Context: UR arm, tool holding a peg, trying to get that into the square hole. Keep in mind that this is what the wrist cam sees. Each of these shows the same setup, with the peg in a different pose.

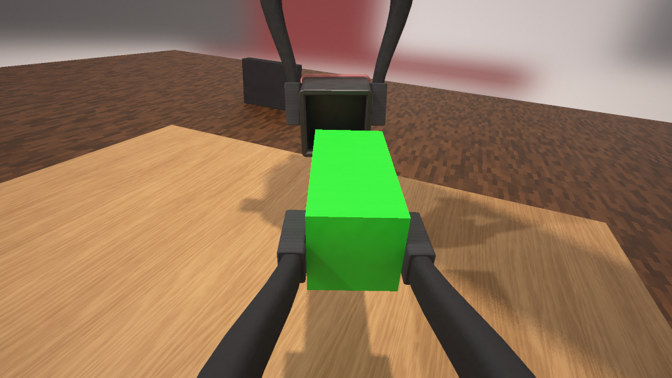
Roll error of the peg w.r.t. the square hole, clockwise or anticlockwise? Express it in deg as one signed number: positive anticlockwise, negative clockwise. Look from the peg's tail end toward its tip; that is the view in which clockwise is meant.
-1
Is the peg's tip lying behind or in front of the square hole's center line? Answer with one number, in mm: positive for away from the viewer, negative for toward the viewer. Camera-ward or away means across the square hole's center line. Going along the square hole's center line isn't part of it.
8
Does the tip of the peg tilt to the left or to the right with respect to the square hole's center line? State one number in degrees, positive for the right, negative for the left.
0

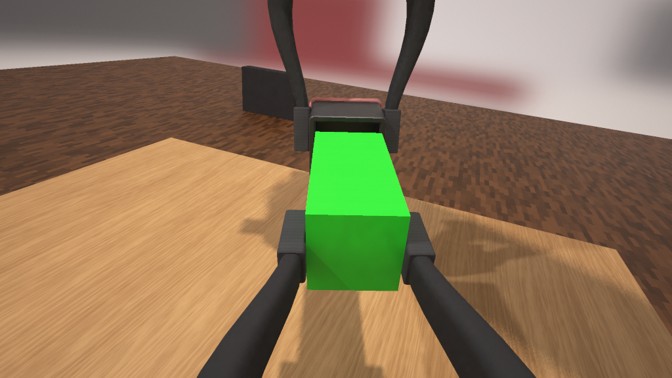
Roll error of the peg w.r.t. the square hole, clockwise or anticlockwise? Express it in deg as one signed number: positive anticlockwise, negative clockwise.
0
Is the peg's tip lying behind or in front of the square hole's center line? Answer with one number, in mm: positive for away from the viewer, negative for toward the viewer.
0
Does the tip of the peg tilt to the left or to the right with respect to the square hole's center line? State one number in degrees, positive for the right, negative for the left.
0

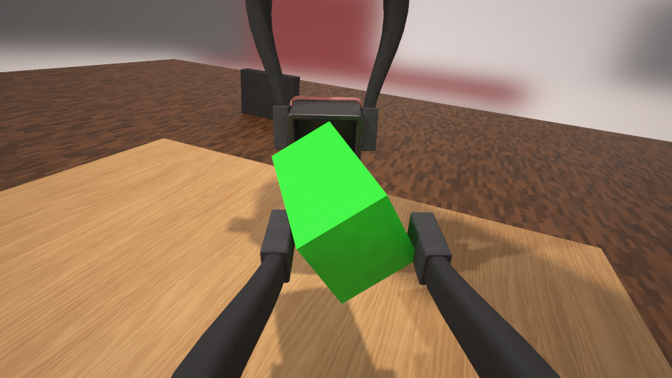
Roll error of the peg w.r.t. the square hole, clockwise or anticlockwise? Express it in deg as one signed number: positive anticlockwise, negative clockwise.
29
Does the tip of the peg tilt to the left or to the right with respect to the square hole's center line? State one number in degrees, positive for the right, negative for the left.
-15

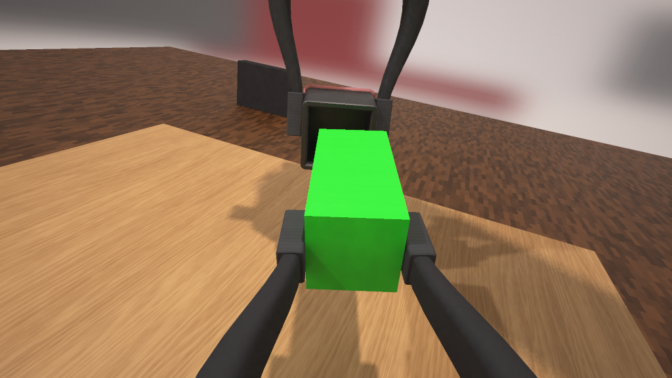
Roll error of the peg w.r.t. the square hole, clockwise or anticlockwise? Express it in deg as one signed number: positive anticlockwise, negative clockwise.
3
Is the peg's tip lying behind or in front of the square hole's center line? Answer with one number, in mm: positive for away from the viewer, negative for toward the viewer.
4
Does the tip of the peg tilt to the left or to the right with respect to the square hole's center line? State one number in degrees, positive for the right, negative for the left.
2

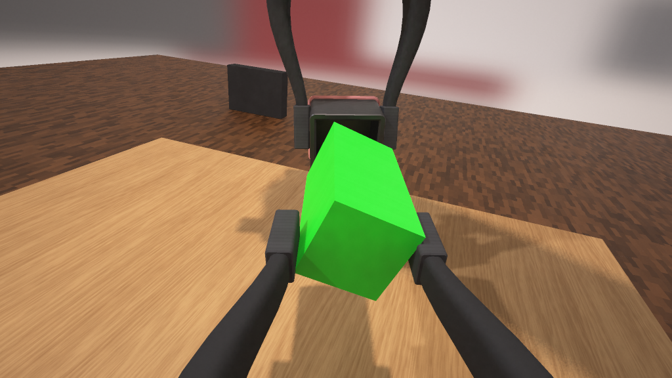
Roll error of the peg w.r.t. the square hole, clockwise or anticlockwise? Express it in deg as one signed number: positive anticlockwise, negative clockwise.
-24
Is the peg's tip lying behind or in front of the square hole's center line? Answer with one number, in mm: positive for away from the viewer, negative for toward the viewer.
0
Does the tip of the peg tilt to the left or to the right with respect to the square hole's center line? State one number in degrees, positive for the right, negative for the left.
2

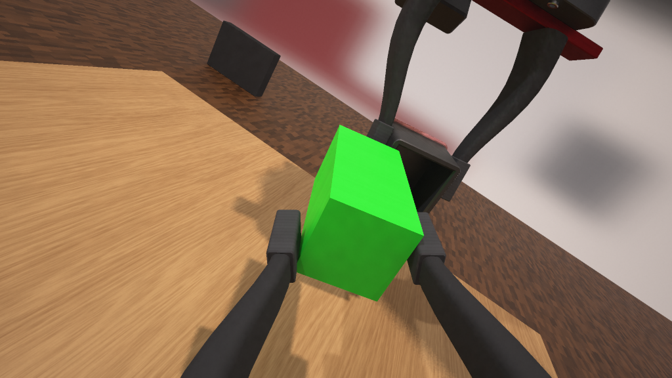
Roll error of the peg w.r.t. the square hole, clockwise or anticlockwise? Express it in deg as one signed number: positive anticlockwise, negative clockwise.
2
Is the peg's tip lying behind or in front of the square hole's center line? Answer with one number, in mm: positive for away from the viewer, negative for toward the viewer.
-20
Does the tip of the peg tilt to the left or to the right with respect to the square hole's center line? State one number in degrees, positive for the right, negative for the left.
3
